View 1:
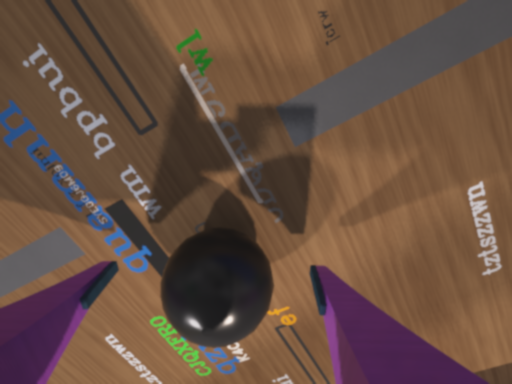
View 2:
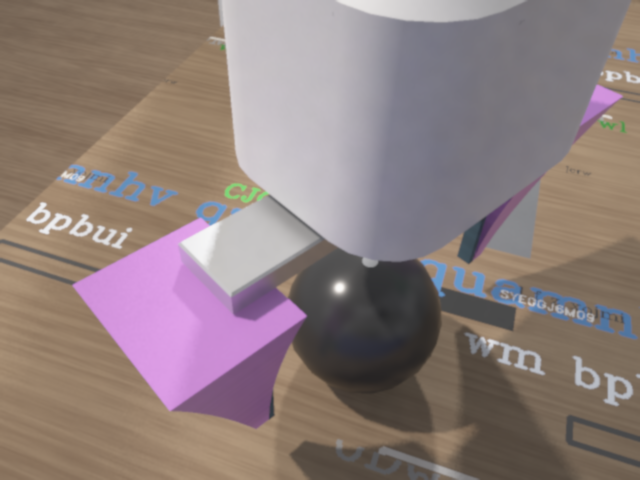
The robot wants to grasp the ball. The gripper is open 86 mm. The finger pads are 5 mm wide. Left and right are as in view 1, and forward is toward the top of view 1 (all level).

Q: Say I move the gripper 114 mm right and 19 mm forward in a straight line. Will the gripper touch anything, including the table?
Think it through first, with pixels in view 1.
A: Path of the gripper's tip: (213, 267) to (488, 235)
Height above the table: 17 mm to 17 mm
After 24 mm, a finger hits the ball at (163, 274).
Answer: Yes.
